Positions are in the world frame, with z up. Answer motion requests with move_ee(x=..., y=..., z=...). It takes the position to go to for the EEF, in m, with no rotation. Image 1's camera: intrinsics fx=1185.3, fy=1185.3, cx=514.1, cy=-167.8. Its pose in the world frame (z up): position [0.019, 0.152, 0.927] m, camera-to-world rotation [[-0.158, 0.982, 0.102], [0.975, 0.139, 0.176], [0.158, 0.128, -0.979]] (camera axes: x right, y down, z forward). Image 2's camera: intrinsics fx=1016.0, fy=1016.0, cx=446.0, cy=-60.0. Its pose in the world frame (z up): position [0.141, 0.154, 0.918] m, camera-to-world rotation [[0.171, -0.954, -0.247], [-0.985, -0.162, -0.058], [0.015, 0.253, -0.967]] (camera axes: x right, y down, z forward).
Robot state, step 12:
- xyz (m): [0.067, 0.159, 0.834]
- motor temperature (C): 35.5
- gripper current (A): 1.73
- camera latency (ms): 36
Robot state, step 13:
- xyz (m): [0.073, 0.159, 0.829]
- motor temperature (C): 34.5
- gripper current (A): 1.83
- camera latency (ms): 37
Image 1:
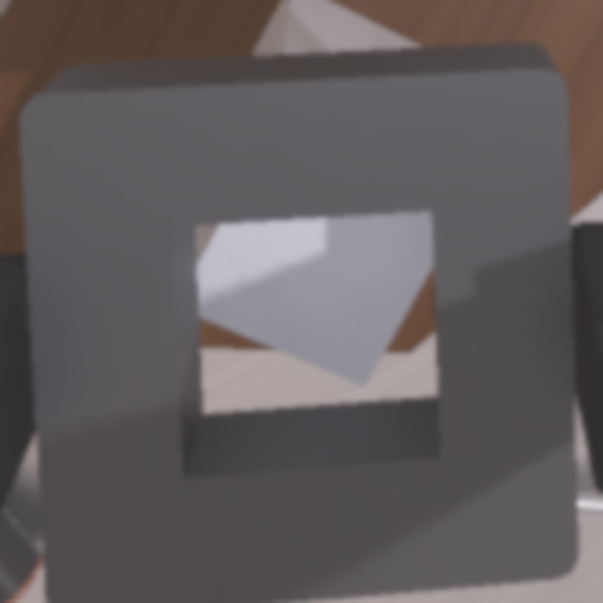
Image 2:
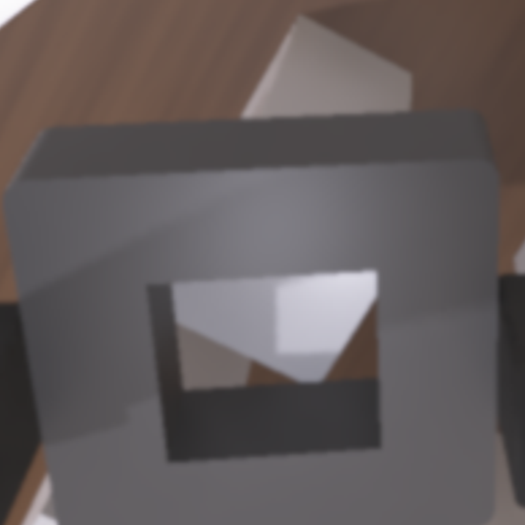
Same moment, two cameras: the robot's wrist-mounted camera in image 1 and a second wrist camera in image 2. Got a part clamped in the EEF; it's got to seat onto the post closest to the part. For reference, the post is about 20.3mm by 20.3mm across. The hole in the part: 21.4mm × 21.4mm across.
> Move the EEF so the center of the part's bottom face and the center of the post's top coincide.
move_ee(x=0.072, y=0.159, z=0.824)
